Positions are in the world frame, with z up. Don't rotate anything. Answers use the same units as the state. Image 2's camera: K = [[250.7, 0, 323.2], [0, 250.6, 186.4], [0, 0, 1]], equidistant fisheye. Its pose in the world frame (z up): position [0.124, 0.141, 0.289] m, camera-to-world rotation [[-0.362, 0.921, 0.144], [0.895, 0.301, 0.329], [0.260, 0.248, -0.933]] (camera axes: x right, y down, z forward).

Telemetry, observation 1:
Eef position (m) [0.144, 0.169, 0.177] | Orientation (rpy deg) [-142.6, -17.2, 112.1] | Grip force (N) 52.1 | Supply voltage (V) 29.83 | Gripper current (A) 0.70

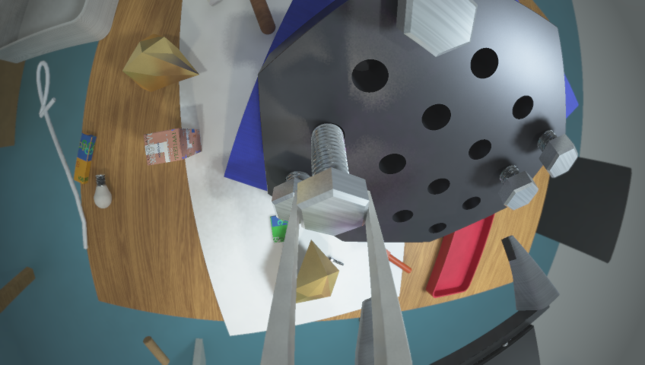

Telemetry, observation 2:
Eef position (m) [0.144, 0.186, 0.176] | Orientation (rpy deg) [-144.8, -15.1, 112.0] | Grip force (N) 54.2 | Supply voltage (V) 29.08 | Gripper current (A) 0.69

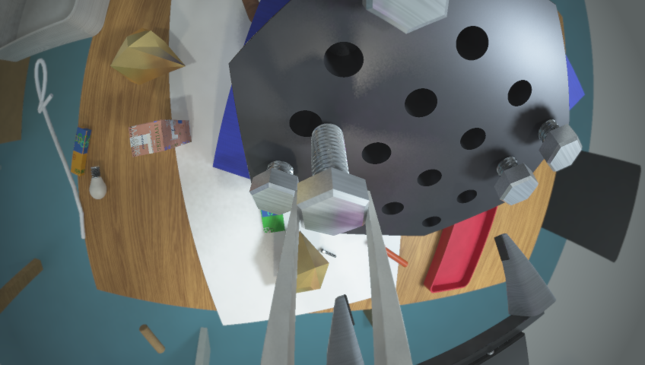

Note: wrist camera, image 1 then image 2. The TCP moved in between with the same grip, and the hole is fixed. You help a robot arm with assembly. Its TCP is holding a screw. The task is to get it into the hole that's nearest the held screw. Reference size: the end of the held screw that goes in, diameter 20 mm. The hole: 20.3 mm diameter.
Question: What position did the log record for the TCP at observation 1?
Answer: [0.144, 0.169, 0.177]

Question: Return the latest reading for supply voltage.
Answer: 29.08 V
